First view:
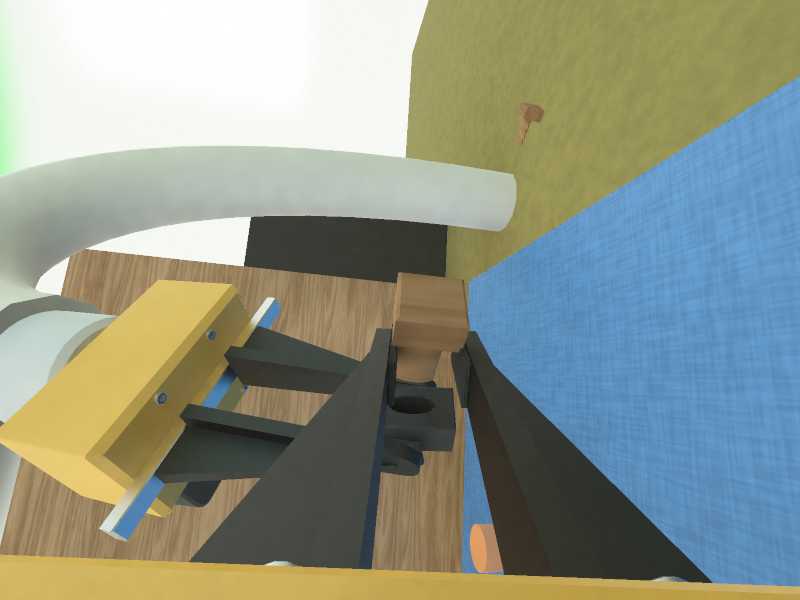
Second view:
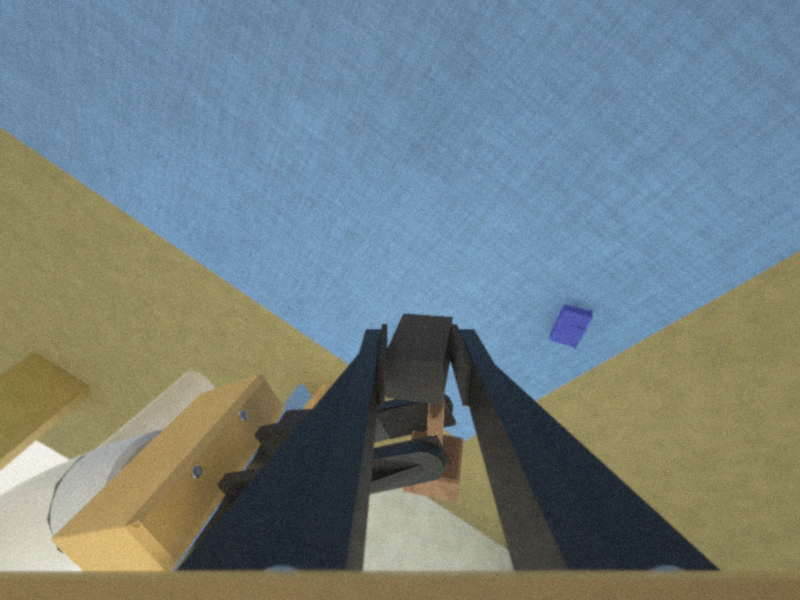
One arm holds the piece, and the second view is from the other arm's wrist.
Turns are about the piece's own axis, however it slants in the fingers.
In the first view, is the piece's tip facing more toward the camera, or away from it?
away

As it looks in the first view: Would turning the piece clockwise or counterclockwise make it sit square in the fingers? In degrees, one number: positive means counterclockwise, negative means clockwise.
0
